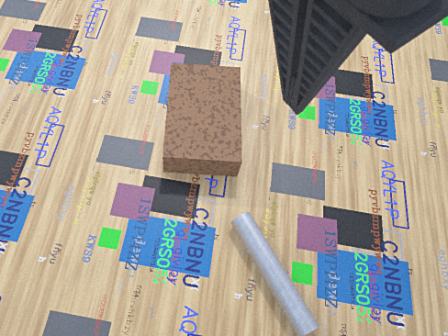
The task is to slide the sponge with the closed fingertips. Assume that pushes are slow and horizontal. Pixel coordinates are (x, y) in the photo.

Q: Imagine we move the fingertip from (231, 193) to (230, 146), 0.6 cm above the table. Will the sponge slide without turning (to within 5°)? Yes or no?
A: No
